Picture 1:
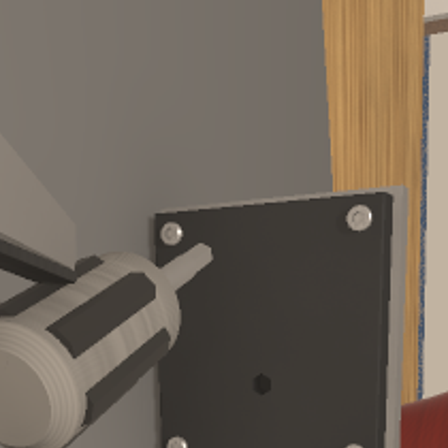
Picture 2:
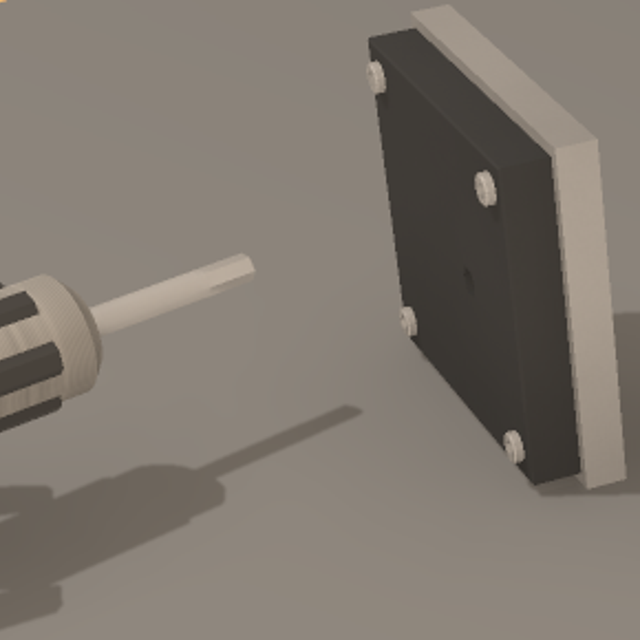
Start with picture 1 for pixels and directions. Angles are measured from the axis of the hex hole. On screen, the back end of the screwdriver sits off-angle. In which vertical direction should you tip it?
Up
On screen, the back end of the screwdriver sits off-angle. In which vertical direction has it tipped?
Down
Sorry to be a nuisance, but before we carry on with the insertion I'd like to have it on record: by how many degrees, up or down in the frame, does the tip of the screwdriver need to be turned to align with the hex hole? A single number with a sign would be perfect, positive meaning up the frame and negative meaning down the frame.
-17°
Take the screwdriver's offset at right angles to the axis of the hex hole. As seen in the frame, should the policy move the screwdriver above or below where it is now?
Below
